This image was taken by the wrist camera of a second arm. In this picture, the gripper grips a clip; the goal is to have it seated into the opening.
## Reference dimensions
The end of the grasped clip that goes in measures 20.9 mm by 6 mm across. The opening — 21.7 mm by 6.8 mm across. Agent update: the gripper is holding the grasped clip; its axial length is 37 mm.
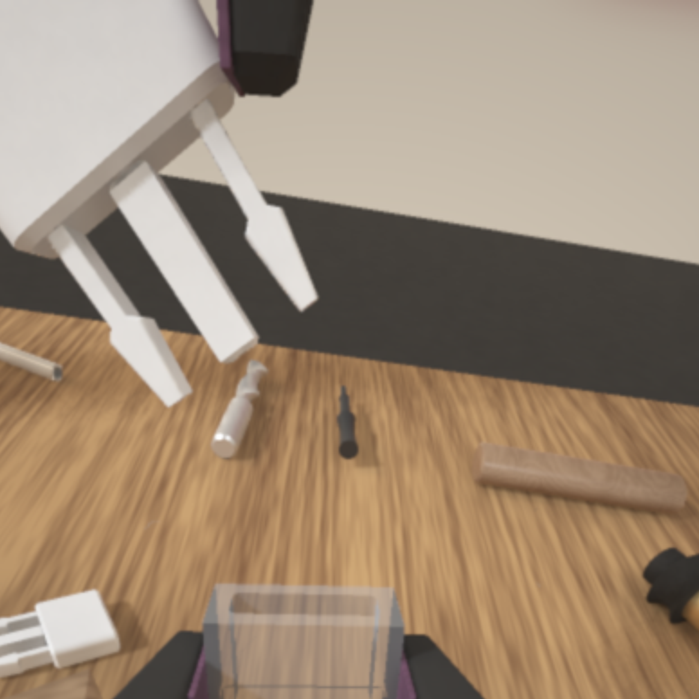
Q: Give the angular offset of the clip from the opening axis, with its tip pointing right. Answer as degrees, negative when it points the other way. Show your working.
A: Tip at (243, 353)
20 mm back along its center line: (111, 145)
If it were straight, that would be at (233, 100)
The difference has a component of 128.5 px left
At about 11.43 px/mm, that's 128.5 / 11.43 = 11.2 mm
Its back end leans asin(11.2 / 20) = 34° that way, so its tip points right
So: +34
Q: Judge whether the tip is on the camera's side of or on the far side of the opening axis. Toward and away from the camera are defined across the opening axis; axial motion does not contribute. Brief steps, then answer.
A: Tip at (243, 353), opening at (304, 604)
Gap along the axis ≈ 33.3 mm
Pushed straight in, it lands at (253, 628)
Its miss has a component of 24.3 px towards the camera
Scale that way ≈ 3.29 px/mm
Offset = 24.3 / 3.29 = 7.4 mm
So: Camera's side
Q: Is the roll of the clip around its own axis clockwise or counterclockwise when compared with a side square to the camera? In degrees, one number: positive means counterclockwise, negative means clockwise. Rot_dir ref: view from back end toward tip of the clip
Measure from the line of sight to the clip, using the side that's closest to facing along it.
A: -6
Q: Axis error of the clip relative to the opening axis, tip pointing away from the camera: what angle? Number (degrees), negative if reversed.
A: -4
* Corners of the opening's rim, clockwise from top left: (233, 592), (375, 595), (380, 616), (227, 613)
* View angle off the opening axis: 64°
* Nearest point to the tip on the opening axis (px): (308, 351)
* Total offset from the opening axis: 10.4 mm
